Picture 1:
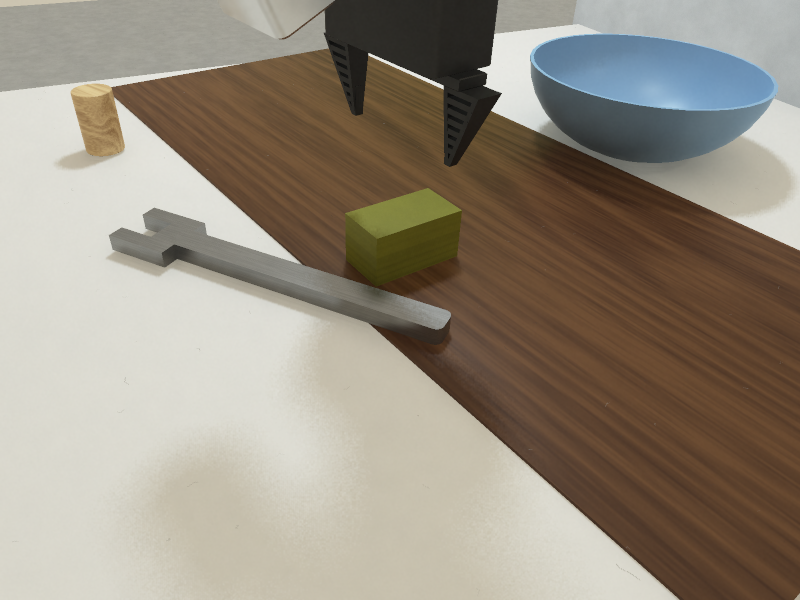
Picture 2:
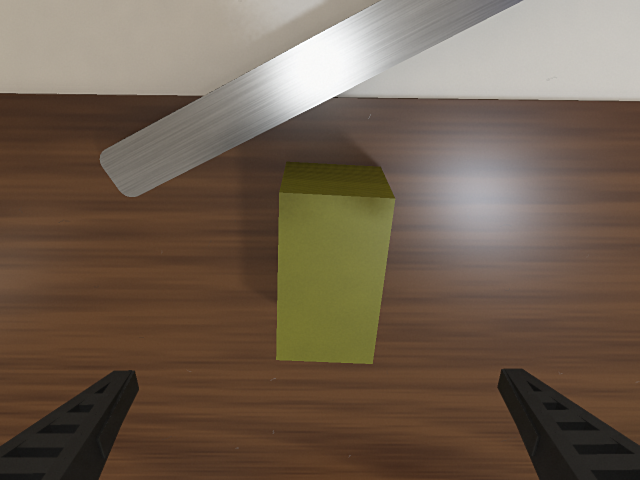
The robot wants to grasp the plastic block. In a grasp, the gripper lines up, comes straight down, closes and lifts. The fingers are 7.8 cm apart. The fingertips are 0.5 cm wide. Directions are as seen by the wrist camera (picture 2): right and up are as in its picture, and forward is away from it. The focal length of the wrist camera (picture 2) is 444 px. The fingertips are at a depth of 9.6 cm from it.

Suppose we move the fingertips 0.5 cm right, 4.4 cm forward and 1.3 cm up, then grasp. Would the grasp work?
No

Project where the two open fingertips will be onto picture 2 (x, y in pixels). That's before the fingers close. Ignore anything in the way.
(209, 294) and (458, 293)

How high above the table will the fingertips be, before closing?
4.1 cm

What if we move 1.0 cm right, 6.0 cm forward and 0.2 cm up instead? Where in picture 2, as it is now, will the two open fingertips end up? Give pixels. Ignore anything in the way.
(235, 320) and (458, 319)

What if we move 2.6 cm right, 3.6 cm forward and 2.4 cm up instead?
(275, 260) and (539, 259)

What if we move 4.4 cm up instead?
(137, 177) and (499, 176)

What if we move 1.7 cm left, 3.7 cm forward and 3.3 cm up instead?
(130, 229) and (390, 229)

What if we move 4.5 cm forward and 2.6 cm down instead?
(196, 416) and (441, 414)
